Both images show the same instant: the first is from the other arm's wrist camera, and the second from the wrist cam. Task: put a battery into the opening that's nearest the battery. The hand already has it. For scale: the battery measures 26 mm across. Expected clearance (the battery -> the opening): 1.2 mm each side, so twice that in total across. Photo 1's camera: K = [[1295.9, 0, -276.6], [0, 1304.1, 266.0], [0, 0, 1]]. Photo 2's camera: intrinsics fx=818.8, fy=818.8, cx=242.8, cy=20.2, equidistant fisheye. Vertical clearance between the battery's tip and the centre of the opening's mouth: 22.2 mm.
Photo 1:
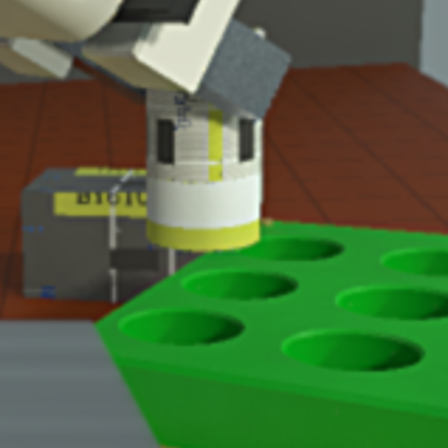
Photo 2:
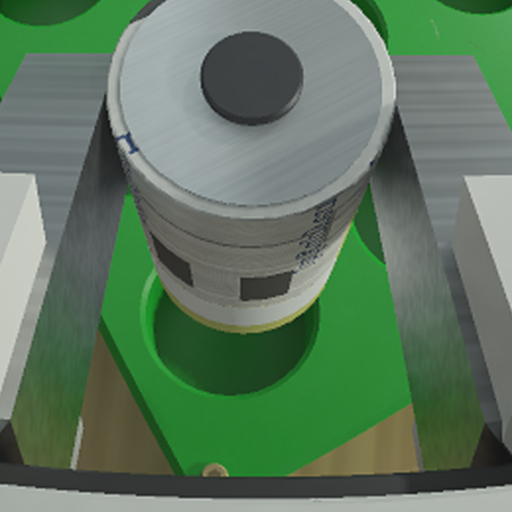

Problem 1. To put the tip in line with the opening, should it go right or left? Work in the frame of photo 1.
Left
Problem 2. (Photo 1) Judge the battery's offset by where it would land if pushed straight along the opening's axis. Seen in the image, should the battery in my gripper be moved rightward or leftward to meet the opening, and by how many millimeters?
Leftward, 5 mm
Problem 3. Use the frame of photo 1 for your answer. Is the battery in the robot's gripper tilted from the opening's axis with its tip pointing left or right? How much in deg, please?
0.0°
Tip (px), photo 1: (202,238)
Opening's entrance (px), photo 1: (180,325)
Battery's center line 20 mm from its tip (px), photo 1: (202,158)
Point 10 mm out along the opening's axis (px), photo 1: (180,287)
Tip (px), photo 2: (243,245)
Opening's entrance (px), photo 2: (230,312)
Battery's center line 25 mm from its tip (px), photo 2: (246,183)
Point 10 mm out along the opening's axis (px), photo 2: (229,298)
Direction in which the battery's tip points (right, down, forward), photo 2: [-0.01, 0.54, 0.84]
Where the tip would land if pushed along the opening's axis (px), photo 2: (241,283)
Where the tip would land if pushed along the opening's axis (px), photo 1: (201,324)
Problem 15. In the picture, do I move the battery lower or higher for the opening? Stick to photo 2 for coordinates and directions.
Move it lower in the picture.
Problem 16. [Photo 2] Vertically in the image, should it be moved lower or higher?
Lower
